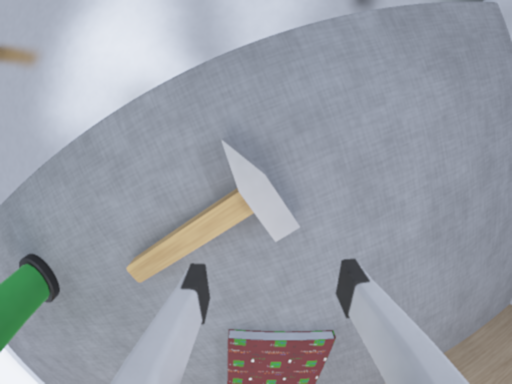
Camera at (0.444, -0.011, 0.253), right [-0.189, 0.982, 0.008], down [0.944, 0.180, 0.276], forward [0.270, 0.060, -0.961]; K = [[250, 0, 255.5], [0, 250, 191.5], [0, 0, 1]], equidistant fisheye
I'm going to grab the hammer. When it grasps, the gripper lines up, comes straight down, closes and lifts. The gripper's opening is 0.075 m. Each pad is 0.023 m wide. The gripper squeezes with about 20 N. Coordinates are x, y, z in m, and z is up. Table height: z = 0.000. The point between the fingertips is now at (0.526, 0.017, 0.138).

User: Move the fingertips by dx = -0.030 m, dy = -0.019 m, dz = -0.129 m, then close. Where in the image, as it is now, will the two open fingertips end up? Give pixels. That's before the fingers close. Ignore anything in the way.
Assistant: (215, 176) and (289, 174)

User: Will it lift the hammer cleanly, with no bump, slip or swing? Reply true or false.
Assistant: true
